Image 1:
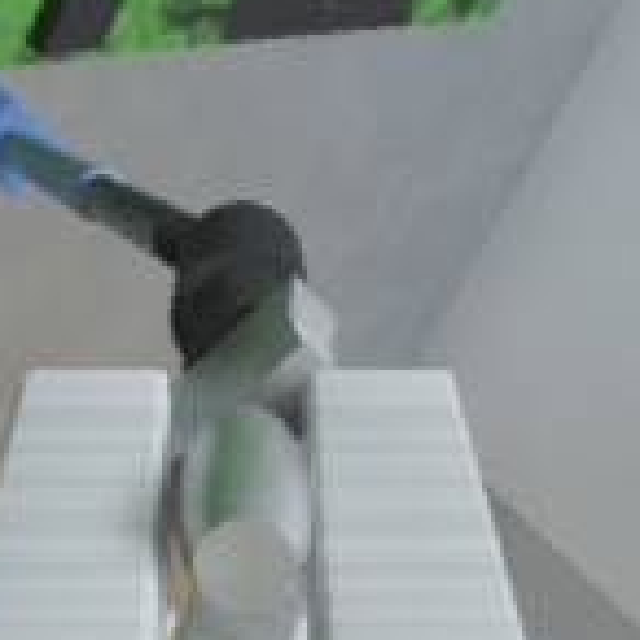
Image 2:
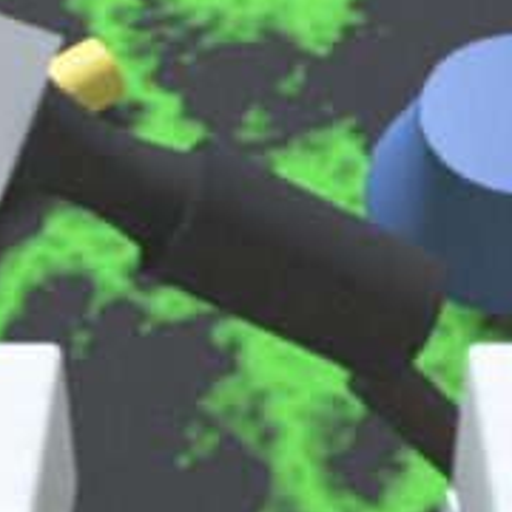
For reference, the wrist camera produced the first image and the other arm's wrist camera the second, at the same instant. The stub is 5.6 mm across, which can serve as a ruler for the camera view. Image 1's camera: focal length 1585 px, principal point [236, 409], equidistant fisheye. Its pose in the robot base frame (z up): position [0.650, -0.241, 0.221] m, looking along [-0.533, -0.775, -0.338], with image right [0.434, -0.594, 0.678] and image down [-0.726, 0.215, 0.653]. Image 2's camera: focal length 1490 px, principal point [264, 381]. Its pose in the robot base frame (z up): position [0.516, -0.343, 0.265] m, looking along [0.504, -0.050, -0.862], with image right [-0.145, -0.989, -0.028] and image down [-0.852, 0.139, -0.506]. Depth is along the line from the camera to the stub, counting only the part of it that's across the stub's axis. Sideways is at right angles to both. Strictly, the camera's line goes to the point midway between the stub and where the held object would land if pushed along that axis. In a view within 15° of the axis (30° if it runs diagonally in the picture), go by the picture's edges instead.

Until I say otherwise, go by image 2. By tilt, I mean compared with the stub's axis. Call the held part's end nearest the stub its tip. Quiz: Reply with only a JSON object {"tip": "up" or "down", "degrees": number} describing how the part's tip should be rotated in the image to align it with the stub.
{"tip": "down", "degrees": 15}
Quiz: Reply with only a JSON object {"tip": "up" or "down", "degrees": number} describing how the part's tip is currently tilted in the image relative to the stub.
{"tip": "up", "degrees": 15}
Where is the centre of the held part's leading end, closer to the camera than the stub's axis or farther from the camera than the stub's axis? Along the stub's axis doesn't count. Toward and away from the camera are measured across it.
closer
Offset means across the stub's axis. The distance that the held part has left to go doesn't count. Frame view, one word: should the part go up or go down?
down
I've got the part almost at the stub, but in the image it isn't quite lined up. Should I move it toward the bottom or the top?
bottom
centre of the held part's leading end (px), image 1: [240, 260]
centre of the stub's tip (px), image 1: [181, 240]
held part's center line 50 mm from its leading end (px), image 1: [242, 425]
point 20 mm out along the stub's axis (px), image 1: [234, 270]
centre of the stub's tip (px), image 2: [369, 366]
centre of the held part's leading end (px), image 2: [407, 321]
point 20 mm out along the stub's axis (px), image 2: [201, 213]
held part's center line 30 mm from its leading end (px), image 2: [84, 160]
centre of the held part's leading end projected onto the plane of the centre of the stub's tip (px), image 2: [420, 333]
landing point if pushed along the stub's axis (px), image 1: [236, 258]
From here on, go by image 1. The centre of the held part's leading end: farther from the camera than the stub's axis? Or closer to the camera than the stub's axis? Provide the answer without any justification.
farther
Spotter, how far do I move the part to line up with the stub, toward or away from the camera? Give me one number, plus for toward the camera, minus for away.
+5.7 mm
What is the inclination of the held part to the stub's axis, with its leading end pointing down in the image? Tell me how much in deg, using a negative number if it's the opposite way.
-11
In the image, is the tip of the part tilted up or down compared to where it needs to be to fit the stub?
up
